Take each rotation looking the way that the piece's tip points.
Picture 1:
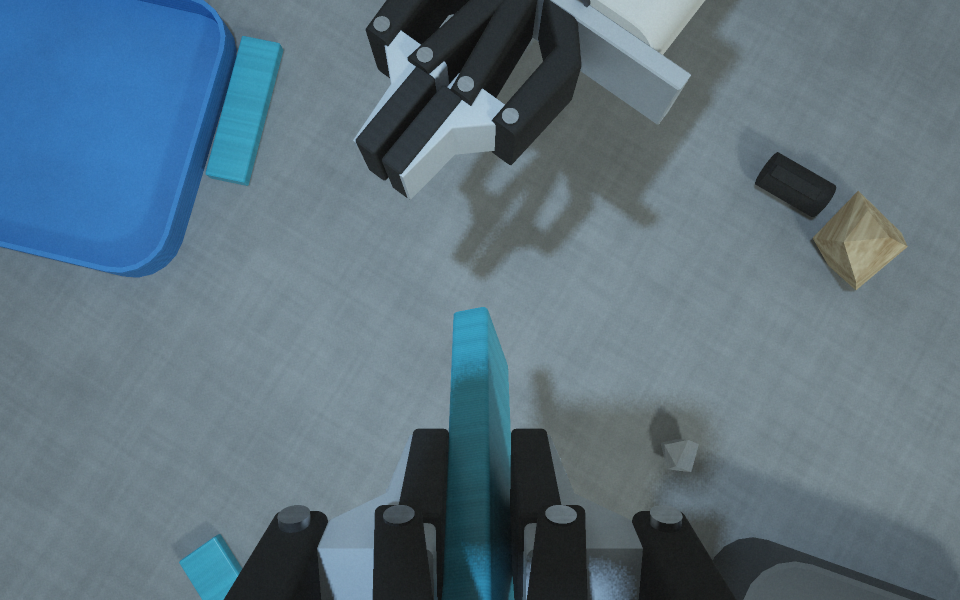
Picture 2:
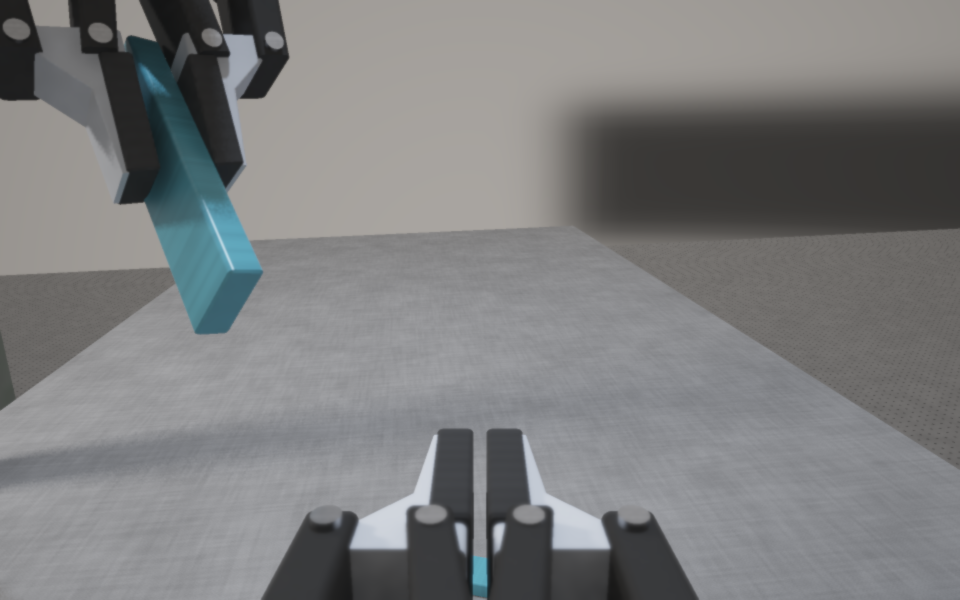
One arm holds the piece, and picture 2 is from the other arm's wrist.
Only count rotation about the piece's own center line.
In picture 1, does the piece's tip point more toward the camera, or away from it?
Away

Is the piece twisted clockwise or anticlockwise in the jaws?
Anticlockwise
